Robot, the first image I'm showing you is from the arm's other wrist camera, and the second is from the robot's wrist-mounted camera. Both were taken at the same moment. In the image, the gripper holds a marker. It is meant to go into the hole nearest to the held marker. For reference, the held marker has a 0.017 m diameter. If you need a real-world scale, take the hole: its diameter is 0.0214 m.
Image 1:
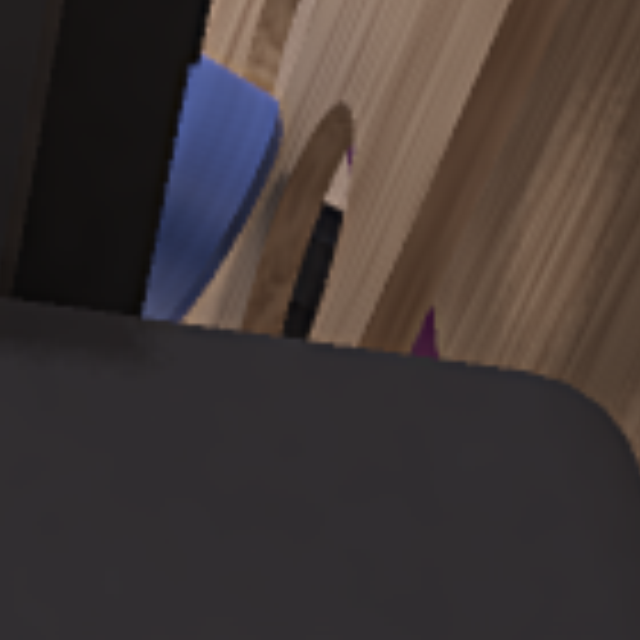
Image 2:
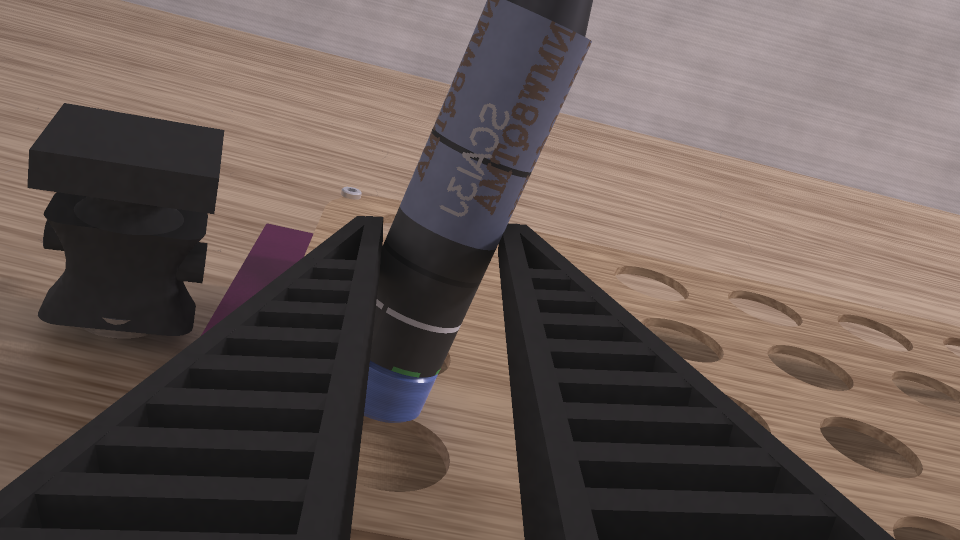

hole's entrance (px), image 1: (289, 276)
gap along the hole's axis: 0.30 cm
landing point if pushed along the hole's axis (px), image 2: (369, 412)

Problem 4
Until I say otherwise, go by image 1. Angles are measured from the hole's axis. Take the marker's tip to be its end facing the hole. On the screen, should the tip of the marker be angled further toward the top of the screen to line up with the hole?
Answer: Yes

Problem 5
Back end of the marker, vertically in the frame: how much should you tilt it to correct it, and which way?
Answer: 12°, down
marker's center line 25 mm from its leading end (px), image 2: (429, 268)

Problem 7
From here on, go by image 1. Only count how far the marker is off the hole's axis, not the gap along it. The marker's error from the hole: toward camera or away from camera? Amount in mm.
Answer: Away from camera, 10.1 mm.
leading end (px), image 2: (372, 397)
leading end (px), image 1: (222, 223)
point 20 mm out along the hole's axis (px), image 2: (411, 341)
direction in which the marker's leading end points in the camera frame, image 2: [-0.40, 0.88, 0.25]
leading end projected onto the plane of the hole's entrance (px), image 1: (267, 239)
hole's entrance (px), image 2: (385, 448)

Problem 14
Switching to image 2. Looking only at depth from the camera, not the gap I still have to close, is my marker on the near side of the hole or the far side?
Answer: It's on the far side.

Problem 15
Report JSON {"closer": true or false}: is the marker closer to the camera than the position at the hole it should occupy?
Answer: {"closer": false}

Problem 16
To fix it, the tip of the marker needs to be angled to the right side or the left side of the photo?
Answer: It needs to be angled to the right side.
